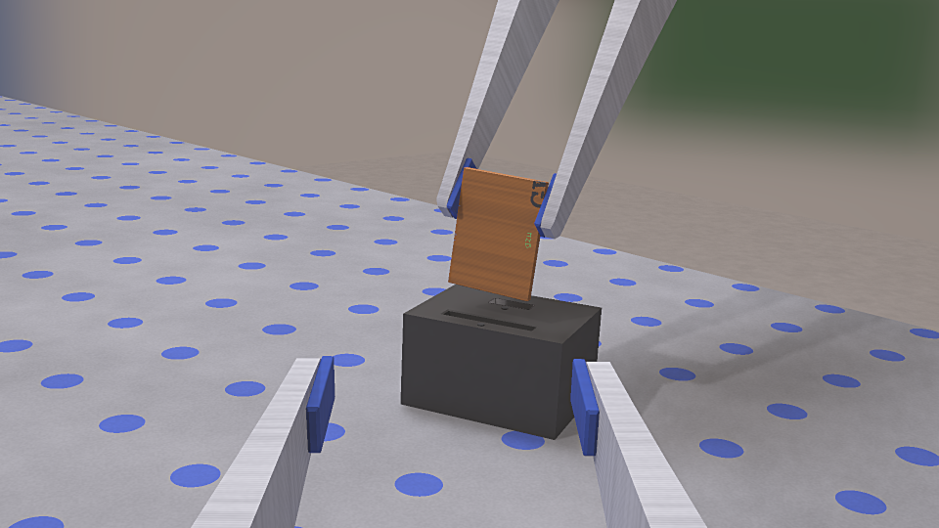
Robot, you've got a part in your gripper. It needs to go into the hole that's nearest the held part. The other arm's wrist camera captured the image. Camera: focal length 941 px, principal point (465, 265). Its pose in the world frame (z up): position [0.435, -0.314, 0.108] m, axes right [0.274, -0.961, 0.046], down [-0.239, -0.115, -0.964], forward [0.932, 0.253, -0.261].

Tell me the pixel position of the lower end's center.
(488, 291)
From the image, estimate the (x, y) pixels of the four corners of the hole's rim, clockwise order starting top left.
(441, 313), (448, 309), (536, 325), (531, 330)
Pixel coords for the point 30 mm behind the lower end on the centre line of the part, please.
(504, 182)
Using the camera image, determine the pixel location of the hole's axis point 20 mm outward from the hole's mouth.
(492, 248)
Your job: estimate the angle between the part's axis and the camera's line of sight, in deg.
78°
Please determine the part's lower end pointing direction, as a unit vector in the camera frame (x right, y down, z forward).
[-0.14, 0.97, 0.18]
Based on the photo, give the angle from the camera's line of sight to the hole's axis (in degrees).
72°
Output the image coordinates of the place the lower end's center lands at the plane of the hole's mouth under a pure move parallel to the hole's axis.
(486, 319)
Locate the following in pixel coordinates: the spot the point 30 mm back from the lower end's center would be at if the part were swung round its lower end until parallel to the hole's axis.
(494, 182)
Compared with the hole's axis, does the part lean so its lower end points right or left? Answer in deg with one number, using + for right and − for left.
-5
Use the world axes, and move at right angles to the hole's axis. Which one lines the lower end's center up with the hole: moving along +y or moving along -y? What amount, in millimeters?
-y, 0.6 mm
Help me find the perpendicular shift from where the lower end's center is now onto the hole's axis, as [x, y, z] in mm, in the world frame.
[-0.5, -0.6, 0.0]
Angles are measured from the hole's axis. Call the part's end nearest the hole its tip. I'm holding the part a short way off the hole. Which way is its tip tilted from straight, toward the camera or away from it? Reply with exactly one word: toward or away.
toward
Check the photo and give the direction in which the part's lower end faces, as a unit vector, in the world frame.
[-0.10, 0.07, -0.99]
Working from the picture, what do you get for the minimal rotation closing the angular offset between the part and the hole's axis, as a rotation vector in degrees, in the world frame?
[-4, -6, 0]
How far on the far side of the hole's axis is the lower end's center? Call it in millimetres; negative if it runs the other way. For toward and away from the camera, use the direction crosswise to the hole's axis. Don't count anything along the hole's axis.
0.6
